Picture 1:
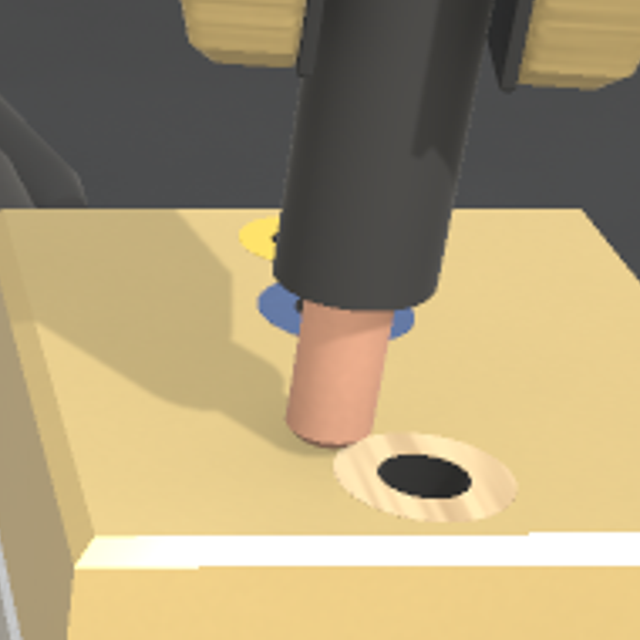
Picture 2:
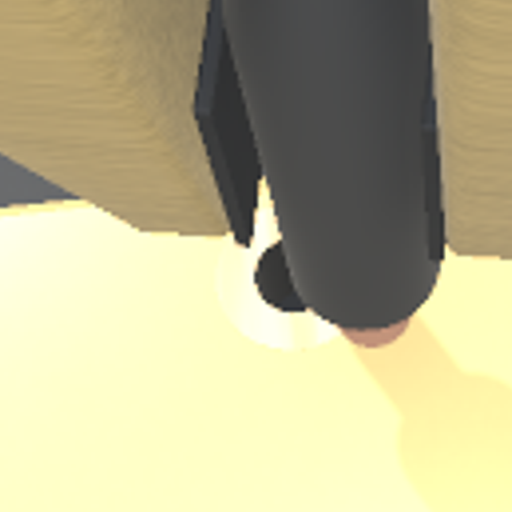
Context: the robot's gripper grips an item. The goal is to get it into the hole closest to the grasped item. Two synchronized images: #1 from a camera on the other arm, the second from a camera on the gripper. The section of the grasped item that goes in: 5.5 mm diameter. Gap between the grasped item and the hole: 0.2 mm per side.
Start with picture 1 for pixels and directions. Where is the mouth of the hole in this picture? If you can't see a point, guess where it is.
x=424, y=476
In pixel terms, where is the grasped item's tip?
x=326, y=434
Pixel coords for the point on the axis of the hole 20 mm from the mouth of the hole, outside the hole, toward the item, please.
x=485, y=176
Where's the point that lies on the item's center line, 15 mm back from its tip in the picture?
x=364, y=215
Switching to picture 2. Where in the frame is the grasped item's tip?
x=373, y=314
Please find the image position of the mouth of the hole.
x=294, y=275
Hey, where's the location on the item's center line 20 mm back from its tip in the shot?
x=357, y=204
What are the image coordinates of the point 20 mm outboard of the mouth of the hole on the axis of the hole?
x=264, y=160
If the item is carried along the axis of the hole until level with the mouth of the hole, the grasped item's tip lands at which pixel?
x=374, y=318
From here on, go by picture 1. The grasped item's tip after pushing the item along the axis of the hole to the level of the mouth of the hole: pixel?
x=324, y=446
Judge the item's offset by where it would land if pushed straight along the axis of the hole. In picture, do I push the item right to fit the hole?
Yes
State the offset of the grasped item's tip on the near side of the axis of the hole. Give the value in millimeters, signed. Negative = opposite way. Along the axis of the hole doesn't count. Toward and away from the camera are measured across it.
-2.0
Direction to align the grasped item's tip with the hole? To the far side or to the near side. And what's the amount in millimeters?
2.0 mm to the near side
